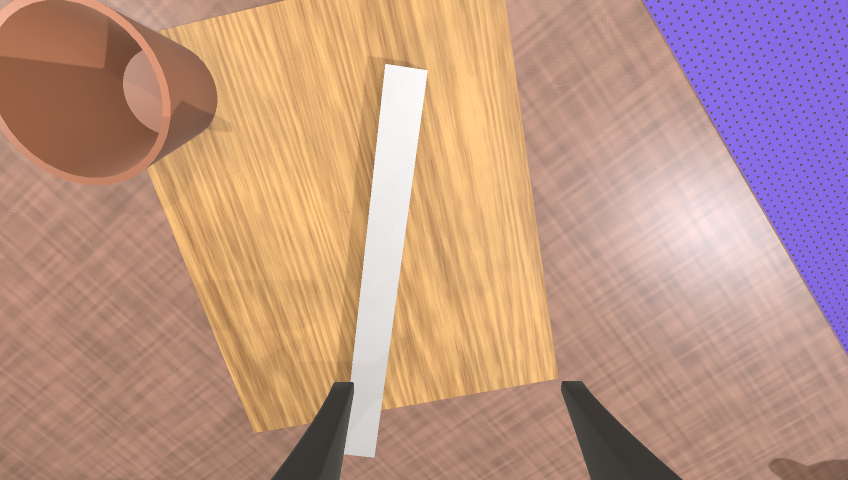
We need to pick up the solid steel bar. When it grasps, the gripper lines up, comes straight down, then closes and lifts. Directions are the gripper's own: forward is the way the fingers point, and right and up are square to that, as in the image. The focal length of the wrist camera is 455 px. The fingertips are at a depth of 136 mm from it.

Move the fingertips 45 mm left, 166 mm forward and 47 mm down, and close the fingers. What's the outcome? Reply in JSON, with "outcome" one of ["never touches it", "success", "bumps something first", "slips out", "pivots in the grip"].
{"outcome": "success"}

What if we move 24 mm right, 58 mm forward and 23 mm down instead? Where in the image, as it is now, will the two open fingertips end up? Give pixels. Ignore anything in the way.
(431, 348) and (573, 347)

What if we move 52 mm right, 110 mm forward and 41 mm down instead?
(479, 325) and (590, 325)

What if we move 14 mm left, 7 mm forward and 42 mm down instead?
(322, 478) and (502, 477)

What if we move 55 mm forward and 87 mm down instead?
(380, 471) and (511, 470)

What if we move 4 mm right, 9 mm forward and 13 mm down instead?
(372, 403) and (561, 401)
